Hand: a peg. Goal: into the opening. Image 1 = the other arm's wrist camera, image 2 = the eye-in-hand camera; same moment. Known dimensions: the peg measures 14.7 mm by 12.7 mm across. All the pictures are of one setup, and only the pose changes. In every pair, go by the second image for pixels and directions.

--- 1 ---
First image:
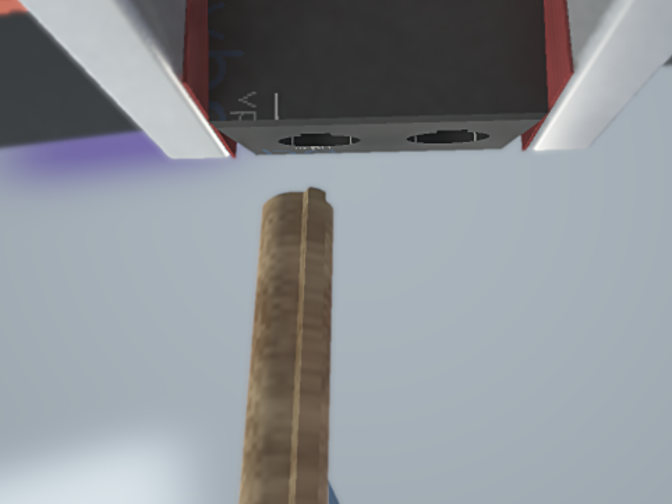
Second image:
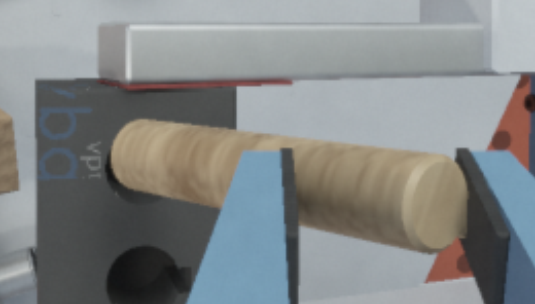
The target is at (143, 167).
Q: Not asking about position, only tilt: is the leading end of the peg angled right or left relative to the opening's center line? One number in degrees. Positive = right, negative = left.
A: -27

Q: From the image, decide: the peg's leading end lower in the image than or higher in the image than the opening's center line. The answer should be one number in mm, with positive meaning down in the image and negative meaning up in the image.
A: -4

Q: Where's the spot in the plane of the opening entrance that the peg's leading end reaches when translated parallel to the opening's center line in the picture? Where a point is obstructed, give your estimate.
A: (132, 146)

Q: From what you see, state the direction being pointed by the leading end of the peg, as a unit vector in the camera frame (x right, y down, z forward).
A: [-0.65, -0.02, 0.76]

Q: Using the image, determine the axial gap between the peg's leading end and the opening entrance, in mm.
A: 11 mm

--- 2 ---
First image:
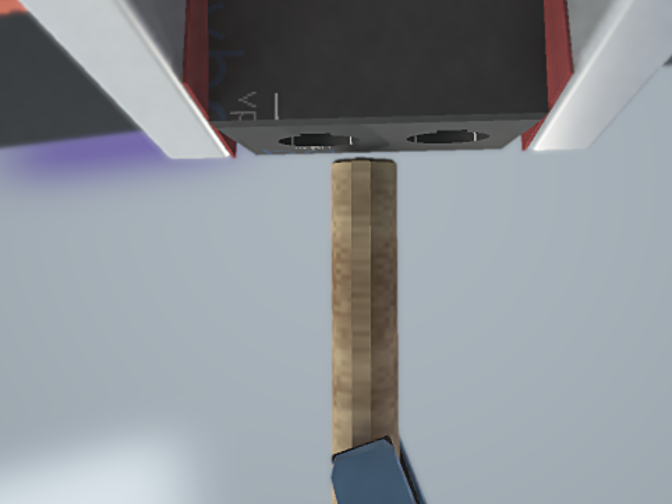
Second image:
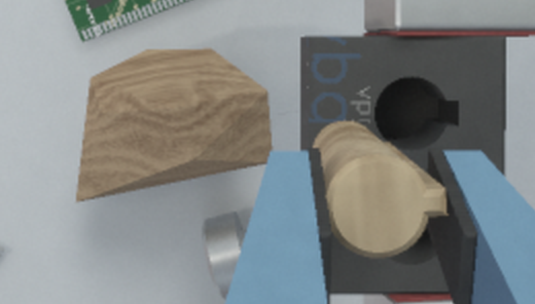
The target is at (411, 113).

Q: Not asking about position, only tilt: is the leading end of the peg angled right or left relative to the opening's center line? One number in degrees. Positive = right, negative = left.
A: 2

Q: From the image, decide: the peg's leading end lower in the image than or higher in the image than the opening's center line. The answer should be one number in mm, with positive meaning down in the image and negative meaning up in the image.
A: 7

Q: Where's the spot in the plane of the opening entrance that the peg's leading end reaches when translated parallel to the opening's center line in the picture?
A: (344, 152)

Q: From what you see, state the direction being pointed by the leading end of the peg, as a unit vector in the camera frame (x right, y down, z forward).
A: [0.03, 0.00, 1.00]

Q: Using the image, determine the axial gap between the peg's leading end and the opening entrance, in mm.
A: 2 mm

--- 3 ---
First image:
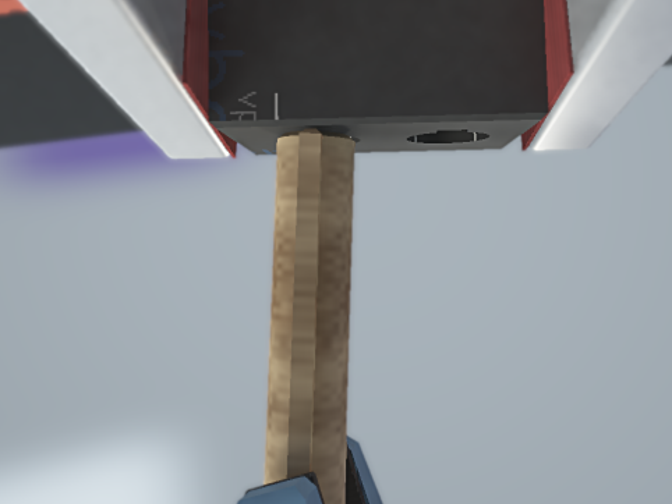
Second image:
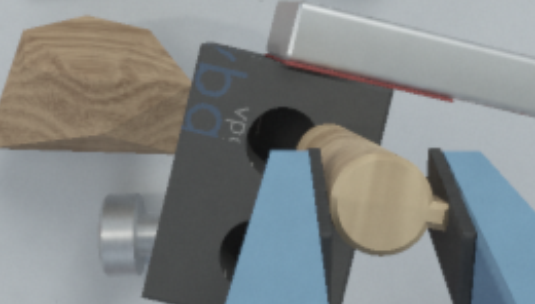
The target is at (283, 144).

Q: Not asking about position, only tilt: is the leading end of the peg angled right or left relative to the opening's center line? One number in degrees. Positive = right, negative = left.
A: -1

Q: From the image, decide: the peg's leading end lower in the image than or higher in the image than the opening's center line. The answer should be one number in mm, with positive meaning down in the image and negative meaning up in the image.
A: 2

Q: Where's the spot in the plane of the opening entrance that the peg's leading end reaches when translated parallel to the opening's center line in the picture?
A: (328, 156)

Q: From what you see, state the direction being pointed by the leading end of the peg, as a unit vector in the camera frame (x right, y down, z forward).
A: [-0.02, 0.01, 1.00]

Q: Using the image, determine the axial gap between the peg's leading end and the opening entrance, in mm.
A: 0 mm

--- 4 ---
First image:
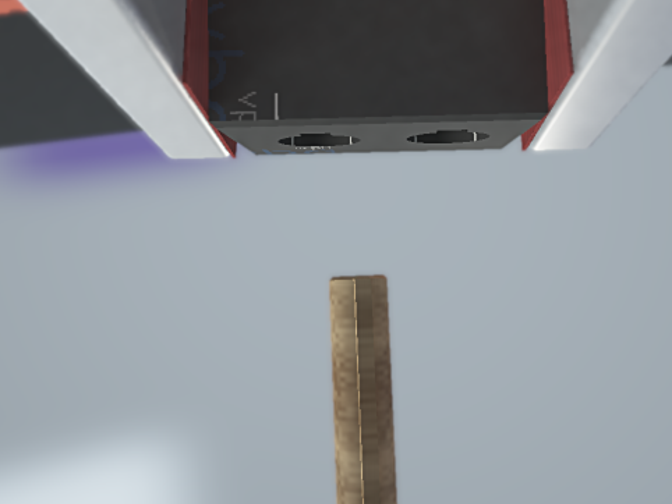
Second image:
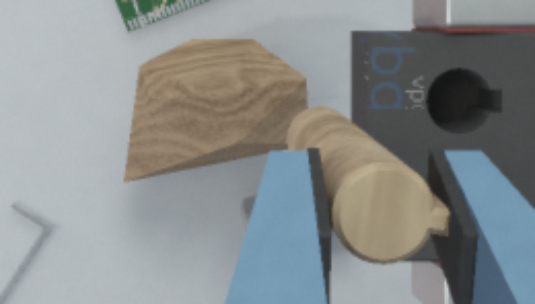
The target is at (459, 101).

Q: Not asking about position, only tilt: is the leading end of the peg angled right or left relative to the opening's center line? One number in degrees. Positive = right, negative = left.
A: -3

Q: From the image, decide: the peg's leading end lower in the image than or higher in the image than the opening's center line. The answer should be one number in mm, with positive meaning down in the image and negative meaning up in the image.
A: 5

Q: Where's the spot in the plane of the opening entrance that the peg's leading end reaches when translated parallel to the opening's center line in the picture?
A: (312, 125)

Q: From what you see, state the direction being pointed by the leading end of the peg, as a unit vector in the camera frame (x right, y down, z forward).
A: [-0.05, -0.06, 1.00]

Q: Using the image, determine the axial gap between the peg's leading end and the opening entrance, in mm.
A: 25 mm

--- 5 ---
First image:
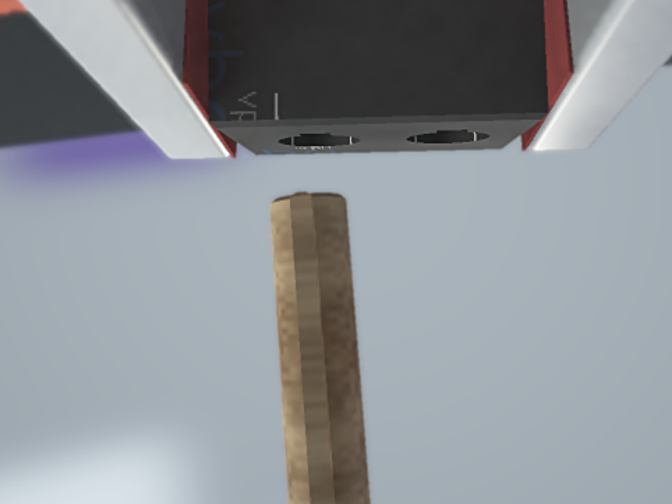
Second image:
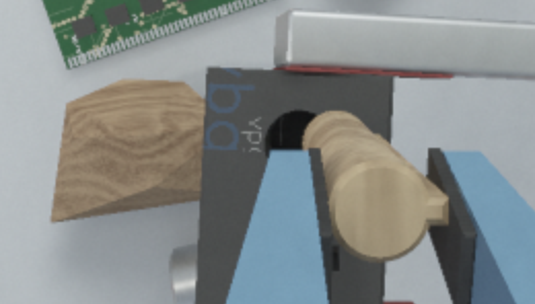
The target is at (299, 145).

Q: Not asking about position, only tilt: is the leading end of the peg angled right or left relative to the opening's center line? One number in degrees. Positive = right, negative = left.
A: -4

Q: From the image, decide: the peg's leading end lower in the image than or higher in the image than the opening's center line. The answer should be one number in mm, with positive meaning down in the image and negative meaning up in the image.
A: -1

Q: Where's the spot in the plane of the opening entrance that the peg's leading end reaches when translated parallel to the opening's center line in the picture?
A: (335, 140)

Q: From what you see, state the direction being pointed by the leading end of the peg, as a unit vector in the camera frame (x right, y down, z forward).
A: [0.00, -0.04, 1.00]

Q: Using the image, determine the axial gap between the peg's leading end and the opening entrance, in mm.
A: 10 mm
